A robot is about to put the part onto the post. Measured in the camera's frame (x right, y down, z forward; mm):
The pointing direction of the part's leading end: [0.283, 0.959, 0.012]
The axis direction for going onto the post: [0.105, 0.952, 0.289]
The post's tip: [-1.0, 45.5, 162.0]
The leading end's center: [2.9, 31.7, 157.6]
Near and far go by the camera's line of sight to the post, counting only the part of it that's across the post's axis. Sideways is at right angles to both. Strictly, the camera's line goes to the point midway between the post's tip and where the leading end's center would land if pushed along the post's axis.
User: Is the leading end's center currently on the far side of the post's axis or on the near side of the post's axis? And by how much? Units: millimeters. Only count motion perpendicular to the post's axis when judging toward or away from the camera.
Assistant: Near side, 0.5 mm
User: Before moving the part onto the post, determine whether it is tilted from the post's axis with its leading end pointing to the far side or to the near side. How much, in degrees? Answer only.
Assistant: Near side, 16°
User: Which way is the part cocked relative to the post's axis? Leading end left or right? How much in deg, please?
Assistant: Right, 10°
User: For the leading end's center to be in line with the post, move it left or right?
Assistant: Left
